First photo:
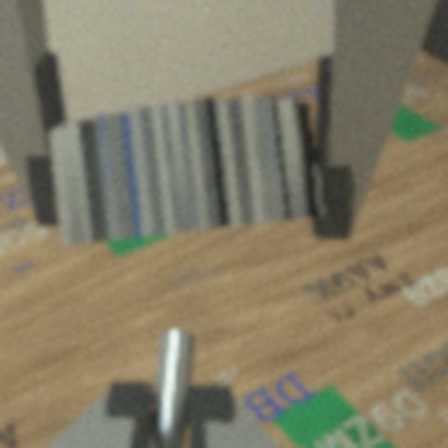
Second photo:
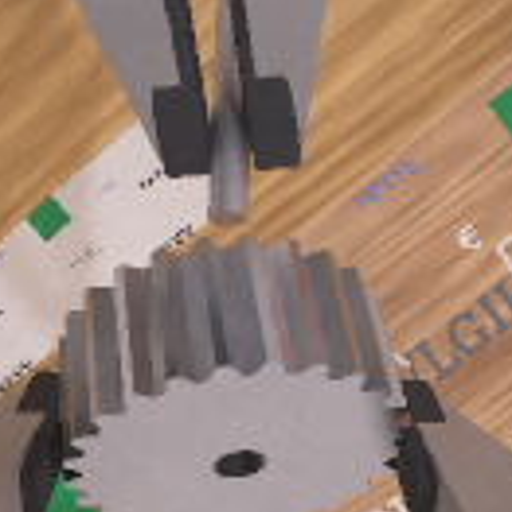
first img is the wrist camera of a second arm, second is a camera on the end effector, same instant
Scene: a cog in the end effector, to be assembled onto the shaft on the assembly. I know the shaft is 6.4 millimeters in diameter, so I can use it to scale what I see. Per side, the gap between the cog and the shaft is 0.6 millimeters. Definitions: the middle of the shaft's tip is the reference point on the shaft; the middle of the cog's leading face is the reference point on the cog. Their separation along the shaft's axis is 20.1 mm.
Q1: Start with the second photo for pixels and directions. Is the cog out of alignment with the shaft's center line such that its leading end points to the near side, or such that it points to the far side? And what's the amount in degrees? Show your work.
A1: If it were straight, the cog would be seen about 75° from end-on
It's seen about 54° from end-on
Its back end leans 75 - 54 = 21° to the near side, so its leading end points to the far side
Answer: 21 deg to the far side
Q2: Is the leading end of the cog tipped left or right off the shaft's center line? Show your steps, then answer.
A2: Leading end at (220, 344)
20 mm back along its center line: (239, 459)
If it were straight, that would be at (216, 476)
The difference has a component of 21.6 px right
At about 7.06 px/mm, that's 21.6 / 7.06 = 3.1 mm
Its back end leans asin(3.1 / 20) = 9° that way, so its leading end points left
Answer: Left
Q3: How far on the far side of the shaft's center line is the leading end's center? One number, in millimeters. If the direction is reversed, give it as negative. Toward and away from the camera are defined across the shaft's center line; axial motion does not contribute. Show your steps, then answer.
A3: The second photo: leading end at (220, 344), shaft at (228, 219)
The first photo: leading end at (191, 231), shaft at (178, 334)
Let g be the gap along the axis, d the offset away from the second photo's camera, and s the offset to the right in the second photo
s ≈ -0.5 mm
In the second photo it looks 18.9 mm out along the axis: 0.92 g + 0.39 d = 18.9
In the first photo it looks 19.4 mm out along the axis: 0.98 g - 0.21 d - 0.03 s = 19.4
Solving: g = 20.0 mm, d = 1.2 mm
Answer: +1.2
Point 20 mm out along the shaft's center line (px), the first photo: (188, 229)
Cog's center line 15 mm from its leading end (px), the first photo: (182, 151)
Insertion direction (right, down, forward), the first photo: [-0.11, 0.97, -0.20]
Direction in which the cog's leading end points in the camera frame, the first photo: [0.12, 0.99, 0.12]
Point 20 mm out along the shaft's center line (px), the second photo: (224, 342)
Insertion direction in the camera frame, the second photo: [0.03, -0.96, 0.28]
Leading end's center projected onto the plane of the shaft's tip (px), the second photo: (224, 221)
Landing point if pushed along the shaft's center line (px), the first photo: (181, 336)
